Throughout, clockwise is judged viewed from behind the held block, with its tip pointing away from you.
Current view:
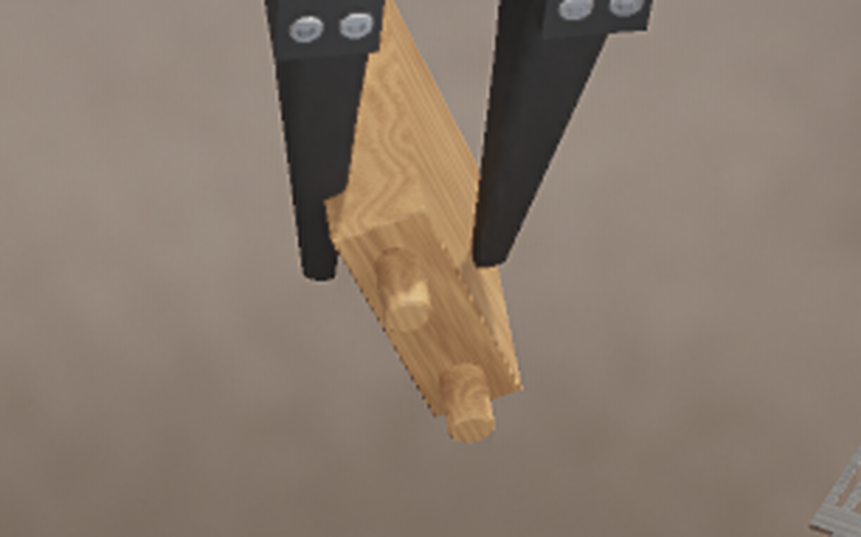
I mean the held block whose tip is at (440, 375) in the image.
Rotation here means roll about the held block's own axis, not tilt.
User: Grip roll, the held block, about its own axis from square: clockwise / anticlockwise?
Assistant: Clockwise
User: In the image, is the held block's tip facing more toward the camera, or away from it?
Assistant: Toward
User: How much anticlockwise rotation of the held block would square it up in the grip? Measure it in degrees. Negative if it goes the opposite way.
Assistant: 23
